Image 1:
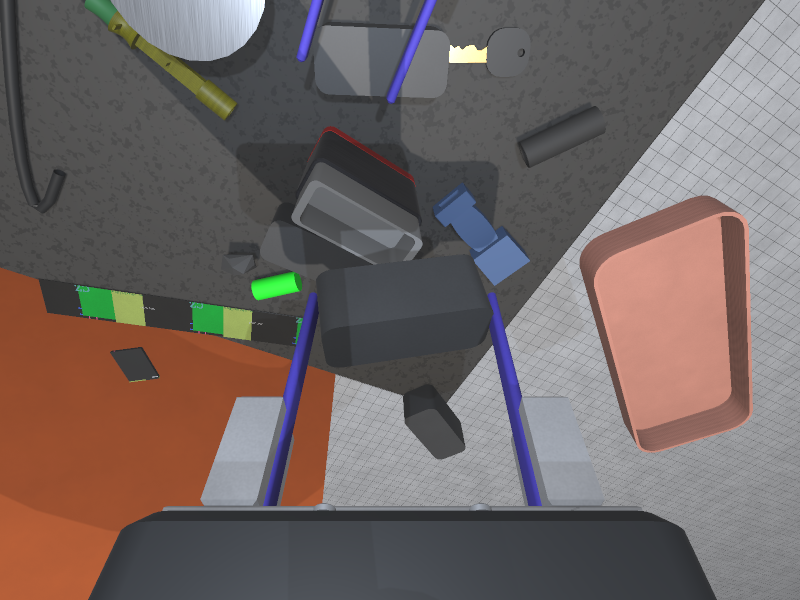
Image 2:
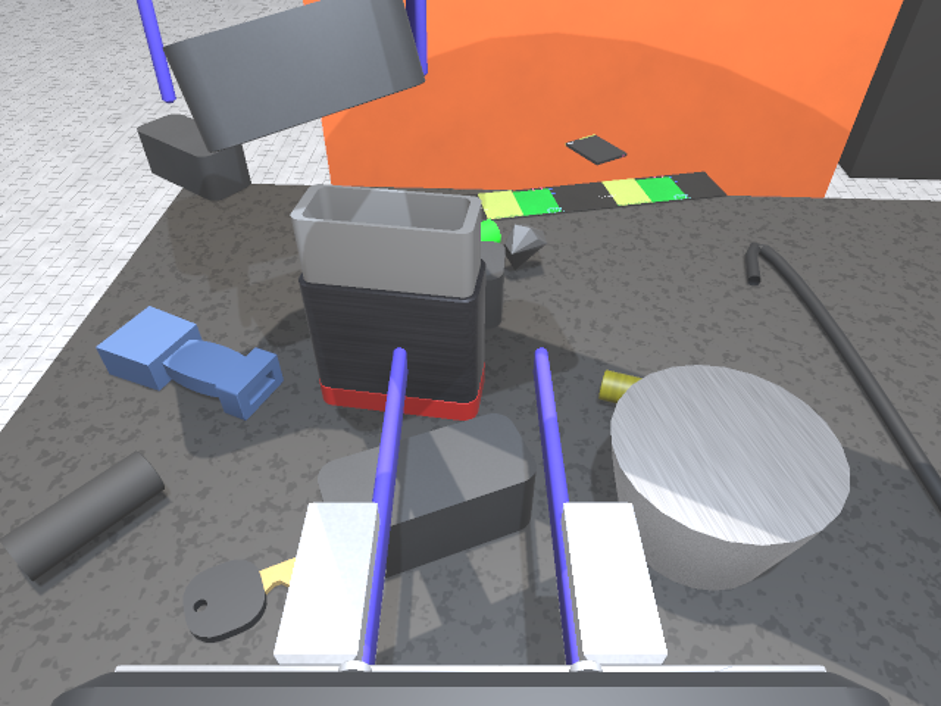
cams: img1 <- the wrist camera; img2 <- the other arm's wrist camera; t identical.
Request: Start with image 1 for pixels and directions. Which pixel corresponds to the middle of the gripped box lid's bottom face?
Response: (396, 284)
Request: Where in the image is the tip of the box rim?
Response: (358, 231)
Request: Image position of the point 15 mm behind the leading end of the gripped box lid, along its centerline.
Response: (403, 313)
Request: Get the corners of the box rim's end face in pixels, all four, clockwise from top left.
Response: (312, 177), (425, 242), (398, 277), (288, 220)
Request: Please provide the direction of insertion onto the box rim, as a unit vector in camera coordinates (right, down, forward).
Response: [-0.05, -0.57, 0.82]
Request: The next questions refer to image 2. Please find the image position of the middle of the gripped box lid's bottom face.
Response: (315, 114)
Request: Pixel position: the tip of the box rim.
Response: (387, 207)
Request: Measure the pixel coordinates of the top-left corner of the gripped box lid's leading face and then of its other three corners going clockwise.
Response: (206, 145), (402, 81), (431, 81), (209, 155)
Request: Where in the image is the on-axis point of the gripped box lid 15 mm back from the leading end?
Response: (296, 60)
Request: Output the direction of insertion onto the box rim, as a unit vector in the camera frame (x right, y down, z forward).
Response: [0.00, 0.74, 0.67]
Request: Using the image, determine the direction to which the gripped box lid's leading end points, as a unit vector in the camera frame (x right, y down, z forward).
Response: [0.26, 0.85, 0.46]
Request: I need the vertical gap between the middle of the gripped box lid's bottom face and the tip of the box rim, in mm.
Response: 28.8
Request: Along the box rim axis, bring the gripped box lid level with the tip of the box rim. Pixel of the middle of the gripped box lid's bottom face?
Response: (329, 202)
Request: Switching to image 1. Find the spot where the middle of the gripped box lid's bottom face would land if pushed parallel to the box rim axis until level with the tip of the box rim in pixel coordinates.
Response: (393, 250)
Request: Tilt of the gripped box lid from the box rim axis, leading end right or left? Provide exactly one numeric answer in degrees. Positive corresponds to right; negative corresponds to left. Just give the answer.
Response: -9
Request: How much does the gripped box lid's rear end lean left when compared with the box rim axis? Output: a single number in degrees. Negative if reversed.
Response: -9
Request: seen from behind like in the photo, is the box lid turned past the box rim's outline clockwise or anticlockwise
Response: anticlockwise
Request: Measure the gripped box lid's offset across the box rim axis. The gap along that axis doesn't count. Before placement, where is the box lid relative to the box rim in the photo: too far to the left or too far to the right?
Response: It's too far to the right.
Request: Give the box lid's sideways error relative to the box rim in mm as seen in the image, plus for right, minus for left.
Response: +16.1 mm
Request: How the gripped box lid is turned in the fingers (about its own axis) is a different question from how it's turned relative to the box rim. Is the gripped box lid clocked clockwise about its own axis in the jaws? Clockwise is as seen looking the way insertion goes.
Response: yes
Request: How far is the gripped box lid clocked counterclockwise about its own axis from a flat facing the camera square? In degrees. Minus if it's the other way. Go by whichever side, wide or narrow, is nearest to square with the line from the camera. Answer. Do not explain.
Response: -9
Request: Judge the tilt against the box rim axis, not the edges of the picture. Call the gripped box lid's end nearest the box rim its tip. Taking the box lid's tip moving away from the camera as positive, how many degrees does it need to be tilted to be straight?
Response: 19°
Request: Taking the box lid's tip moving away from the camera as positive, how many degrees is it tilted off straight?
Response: -19°
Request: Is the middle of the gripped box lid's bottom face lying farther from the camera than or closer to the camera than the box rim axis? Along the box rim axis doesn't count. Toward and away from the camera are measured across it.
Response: farther
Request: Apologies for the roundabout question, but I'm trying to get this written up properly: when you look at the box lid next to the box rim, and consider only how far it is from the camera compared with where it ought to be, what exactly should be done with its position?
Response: Move it closer to the camera
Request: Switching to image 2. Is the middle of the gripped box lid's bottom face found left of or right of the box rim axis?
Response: left
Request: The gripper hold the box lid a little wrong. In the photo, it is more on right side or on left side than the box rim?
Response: Left side
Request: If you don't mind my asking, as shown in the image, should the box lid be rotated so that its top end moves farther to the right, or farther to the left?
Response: Its top end should move 12° farther to the right.
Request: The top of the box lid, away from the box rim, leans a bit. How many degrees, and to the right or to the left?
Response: 12° to the left
